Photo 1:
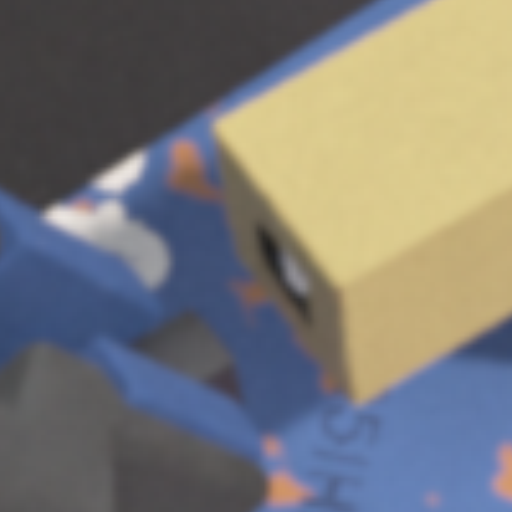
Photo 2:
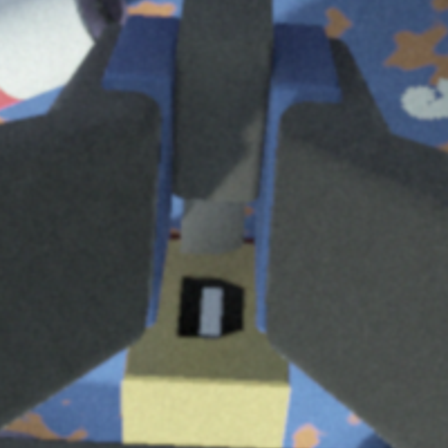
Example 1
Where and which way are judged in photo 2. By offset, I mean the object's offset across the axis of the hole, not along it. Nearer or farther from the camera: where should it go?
nearer

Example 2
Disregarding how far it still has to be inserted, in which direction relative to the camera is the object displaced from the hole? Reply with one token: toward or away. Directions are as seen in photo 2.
away

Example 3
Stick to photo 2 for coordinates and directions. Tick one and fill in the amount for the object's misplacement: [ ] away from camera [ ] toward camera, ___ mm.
Away from camera, 5.7 mm
